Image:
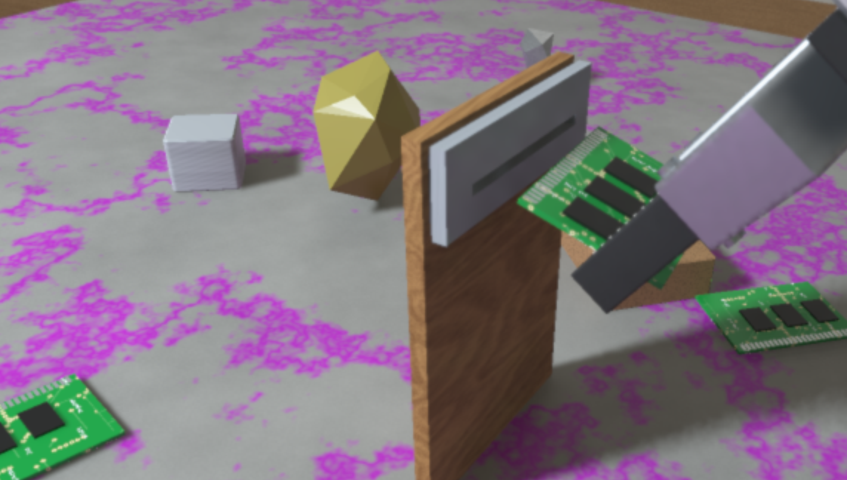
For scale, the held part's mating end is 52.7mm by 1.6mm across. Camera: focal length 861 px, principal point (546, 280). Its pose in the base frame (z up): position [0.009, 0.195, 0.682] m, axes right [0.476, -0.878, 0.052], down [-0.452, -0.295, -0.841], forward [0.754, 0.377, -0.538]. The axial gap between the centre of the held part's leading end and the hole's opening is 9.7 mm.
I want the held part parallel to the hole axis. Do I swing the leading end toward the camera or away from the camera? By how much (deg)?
away, 13 degrees

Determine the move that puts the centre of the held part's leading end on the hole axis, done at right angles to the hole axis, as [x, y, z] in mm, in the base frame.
[0.2, 0.0, 0.0]

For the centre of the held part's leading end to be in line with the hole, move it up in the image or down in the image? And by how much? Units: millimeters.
0.0 mm

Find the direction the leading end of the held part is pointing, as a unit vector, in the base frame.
[-0.08, 0.94, 0.33]

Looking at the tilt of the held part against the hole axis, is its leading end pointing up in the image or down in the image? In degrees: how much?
up, 15 degrees

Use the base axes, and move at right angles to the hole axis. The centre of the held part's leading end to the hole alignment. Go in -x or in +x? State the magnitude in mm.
+x, 0.2 mm

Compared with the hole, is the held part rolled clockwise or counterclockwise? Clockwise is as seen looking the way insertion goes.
clockwise

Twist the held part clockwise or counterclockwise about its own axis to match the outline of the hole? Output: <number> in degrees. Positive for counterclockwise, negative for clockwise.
2

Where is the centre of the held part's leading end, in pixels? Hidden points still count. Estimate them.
(561, 160)

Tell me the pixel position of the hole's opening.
(528, 151)

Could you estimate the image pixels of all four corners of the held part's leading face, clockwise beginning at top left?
(520, 196), (597, 126), (595, 131), (518, 201)

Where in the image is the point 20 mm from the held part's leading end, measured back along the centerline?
(627, 200)

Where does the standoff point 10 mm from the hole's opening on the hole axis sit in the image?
(562, 160)

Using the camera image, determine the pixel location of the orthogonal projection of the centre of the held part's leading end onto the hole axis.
(561, 160)

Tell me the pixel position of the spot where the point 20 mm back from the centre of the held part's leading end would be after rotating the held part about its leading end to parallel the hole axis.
(632, 180)

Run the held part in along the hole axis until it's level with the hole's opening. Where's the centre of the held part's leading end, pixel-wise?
(528, 151)
